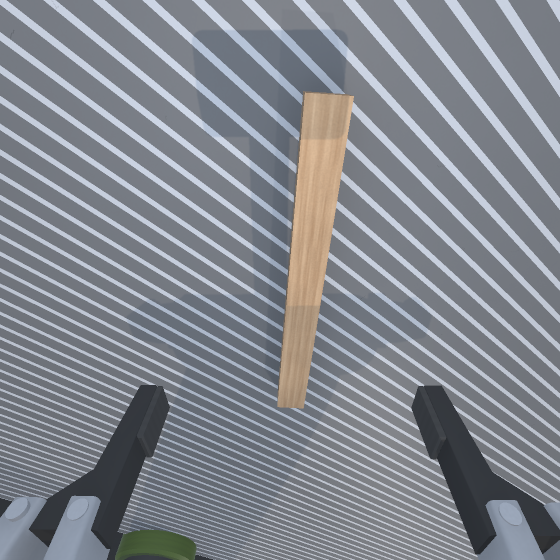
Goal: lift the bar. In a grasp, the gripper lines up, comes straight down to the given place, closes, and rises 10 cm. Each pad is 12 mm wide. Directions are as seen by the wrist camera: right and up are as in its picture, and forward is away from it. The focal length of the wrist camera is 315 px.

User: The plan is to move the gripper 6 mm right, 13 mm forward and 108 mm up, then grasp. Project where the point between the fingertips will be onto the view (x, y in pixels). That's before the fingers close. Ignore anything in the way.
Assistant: (304, 112)

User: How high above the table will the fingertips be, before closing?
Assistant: 3 mm

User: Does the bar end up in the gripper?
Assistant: Yes.

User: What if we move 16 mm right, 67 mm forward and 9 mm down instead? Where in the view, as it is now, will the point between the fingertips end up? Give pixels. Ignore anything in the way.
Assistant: (314, 367)

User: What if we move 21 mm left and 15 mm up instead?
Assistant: (229, 353)

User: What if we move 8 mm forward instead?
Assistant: (288, 388)

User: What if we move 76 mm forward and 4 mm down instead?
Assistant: (285, 356)

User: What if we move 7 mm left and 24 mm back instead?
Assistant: (268, 428)

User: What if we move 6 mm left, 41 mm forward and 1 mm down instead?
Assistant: (273, 366)

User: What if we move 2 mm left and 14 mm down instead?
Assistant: (284, 435)
